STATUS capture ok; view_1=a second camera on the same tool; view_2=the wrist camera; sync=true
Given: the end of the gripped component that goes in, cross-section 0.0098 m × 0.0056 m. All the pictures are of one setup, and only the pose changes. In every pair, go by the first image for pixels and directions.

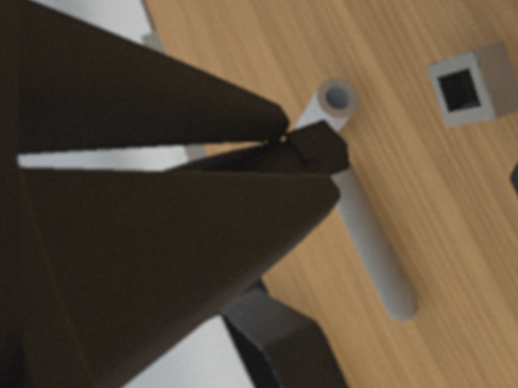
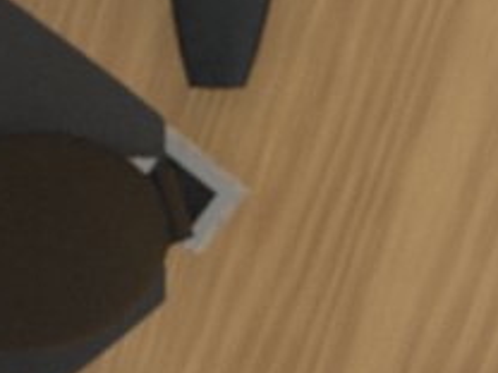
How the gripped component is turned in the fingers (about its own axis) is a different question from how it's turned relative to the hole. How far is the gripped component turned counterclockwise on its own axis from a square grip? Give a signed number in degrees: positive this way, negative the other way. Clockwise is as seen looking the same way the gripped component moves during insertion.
17

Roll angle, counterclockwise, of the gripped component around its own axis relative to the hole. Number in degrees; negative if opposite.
-34

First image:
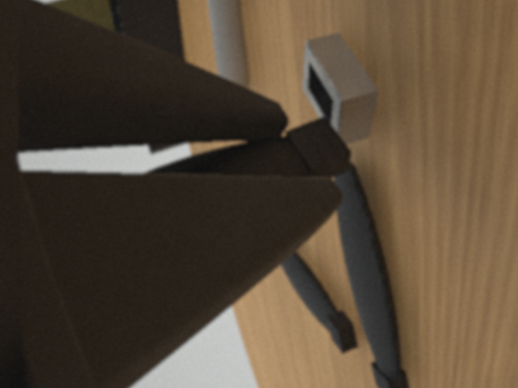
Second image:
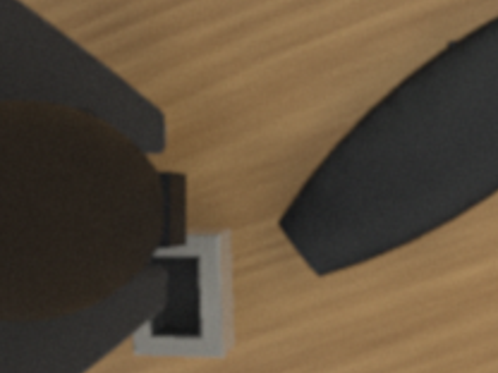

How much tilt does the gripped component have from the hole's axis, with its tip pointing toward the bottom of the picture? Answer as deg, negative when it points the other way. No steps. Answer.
-5

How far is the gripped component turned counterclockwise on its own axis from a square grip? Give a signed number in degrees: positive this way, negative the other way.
0

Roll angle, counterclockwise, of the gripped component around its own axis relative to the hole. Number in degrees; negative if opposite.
0

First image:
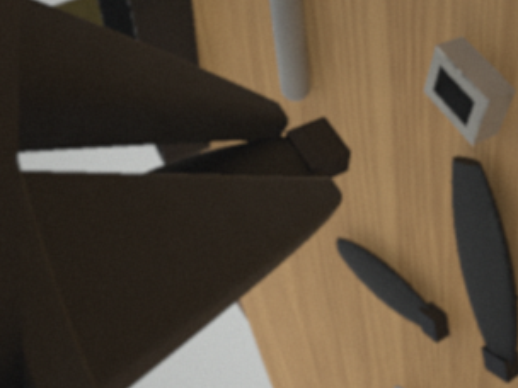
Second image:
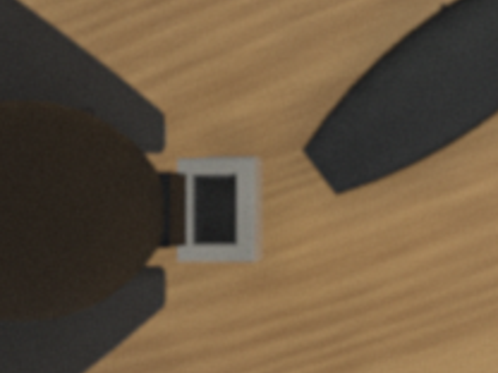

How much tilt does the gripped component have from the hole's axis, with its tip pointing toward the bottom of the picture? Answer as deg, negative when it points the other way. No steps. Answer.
0

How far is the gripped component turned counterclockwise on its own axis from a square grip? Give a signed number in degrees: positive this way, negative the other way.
0

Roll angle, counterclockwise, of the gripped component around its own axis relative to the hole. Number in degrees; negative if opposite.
0

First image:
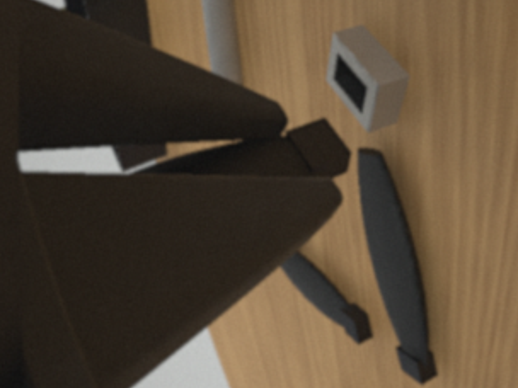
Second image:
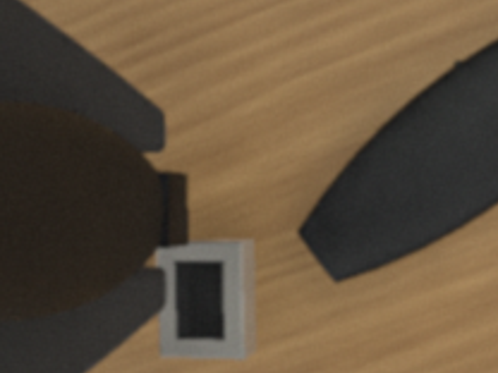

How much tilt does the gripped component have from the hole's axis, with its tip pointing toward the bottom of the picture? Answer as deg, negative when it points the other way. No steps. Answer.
0

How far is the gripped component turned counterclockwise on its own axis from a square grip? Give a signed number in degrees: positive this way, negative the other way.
0

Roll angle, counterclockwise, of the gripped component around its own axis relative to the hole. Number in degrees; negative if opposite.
-1

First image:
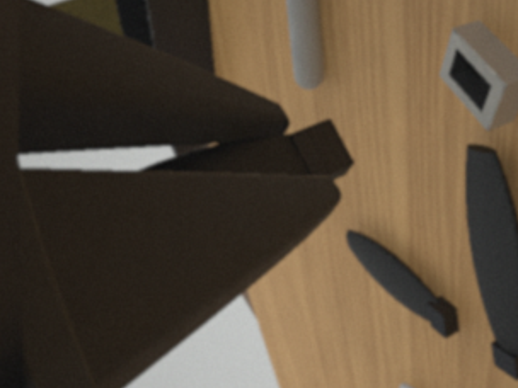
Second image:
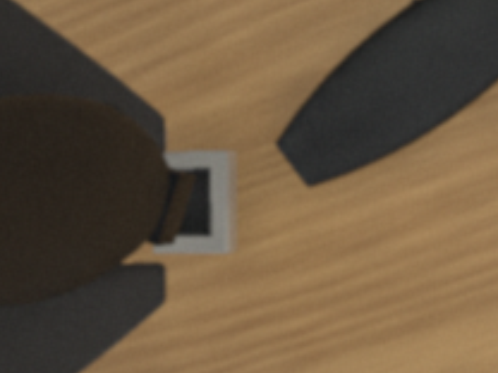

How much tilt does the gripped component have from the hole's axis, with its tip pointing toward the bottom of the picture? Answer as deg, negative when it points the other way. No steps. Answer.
-2

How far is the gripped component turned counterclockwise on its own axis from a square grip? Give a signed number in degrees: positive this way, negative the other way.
-19

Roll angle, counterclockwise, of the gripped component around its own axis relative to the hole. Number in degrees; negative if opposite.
-19
